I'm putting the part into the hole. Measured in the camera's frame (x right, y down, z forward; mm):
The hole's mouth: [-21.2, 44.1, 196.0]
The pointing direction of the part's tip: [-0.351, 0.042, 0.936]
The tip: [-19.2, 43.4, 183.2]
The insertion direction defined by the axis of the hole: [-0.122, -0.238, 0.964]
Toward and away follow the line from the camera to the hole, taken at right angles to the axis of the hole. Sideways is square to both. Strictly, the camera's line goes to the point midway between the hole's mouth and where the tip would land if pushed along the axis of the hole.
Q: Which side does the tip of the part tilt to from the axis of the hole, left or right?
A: left

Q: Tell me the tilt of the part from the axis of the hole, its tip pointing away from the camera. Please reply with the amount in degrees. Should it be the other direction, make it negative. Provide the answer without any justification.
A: 16

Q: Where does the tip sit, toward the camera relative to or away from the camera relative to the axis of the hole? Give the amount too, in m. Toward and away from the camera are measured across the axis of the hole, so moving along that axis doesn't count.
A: toward, 0.0038 m
